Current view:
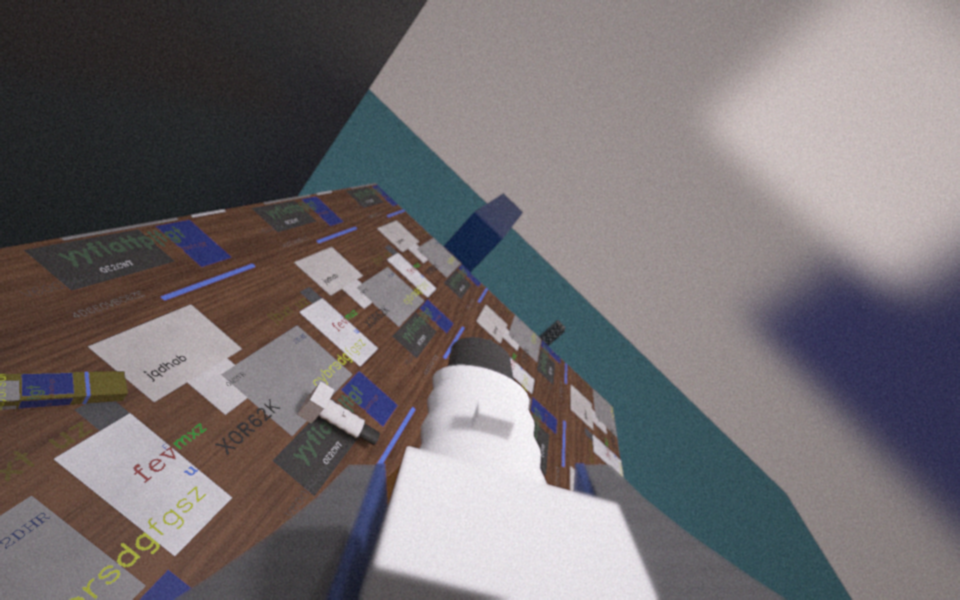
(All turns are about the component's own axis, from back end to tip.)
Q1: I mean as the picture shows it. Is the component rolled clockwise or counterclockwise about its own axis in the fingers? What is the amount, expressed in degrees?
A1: Clockwise, 18°
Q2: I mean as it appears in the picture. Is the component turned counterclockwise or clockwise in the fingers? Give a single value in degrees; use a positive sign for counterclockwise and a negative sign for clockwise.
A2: -18
